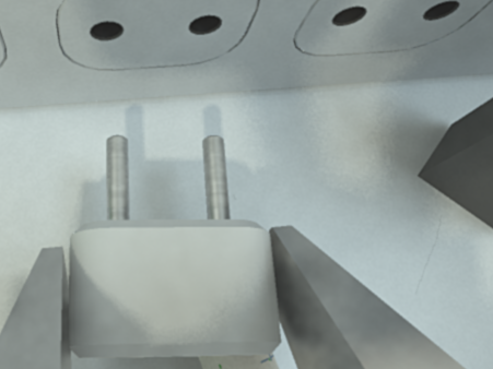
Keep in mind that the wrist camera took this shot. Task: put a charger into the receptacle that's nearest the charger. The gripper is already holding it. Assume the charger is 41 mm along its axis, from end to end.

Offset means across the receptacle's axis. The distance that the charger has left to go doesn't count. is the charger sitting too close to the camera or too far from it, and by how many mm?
too far from the camera, 9.5 mm

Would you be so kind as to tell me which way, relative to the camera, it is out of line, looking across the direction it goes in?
Away from the camera

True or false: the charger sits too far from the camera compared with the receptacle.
True

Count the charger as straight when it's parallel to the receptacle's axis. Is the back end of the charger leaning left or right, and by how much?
Left, 5°

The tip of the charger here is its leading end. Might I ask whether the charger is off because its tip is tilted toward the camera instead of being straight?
No

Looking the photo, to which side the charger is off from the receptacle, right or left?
Left

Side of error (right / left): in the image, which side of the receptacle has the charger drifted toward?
Left

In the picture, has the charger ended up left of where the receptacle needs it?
Yes
